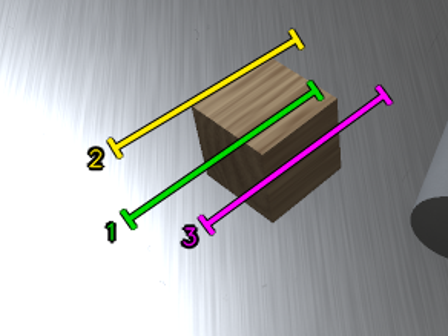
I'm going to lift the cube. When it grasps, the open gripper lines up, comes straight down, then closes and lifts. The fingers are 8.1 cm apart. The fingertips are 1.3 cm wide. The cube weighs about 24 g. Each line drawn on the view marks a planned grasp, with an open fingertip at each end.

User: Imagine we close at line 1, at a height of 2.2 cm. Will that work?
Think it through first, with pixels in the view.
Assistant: Open fingertips: (128, 219) and (315, 90)
Way in: clear.
The fingers overlap it by 1.2 cm from their tips.
Width at the pads: 3.3 cm
Once gripped, the pads press on it head-on.
Weight: about 24 g
Center of mass: (269, 138), 0.1 cm horizontally from the middle of where it's gripped
The pads can hold that.
Answer: Yes.
